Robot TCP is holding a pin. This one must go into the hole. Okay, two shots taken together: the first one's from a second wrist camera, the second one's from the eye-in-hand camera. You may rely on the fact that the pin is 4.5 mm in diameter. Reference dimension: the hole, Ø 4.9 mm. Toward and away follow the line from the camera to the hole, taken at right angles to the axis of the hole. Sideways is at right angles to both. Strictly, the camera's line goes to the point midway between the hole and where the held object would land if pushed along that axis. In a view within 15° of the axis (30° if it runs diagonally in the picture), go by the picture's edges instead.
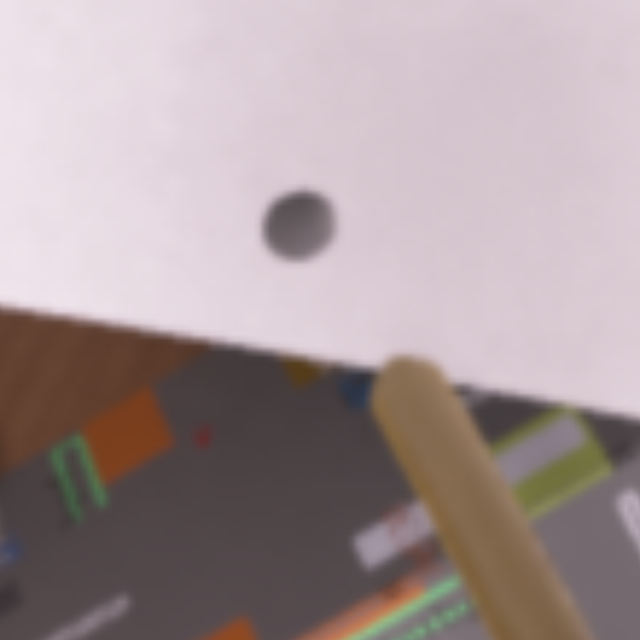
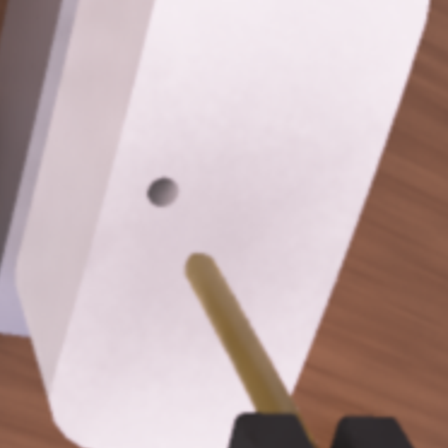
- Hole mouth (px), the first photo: (299,226)
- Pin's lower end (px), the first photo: (397,370)
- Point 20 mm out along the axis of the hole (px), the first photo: (387,382)
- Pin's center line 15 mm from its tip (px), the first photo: (470,504)
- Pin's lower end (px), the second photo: (194,258)
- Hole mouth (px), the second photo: (163,192)
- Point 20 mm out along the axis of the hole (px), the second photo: (199,257)
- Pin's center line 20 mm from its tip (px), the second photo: (237,335)
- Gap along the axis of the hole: 18.4 mm
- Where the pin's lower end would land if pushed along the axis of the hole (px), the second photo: (162,198)
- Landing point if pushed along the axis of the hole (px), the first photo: (315,227)
